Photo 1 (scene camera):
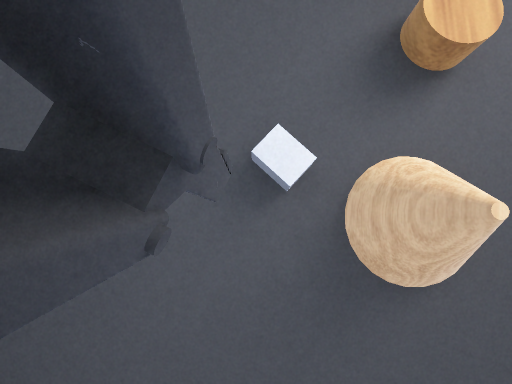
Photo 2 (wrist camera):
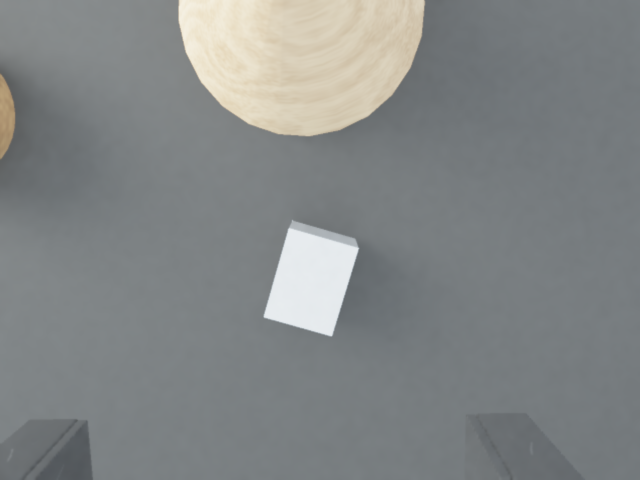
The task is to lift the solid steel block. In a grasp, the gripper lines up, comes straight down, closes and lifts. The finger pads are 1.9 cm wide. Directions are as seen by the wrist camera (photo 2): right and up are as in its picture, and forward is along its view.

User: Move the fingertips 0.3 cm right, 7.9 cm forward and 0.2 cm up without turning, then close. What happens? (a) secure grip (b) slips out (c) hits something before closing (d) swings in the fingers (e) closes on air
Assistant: e
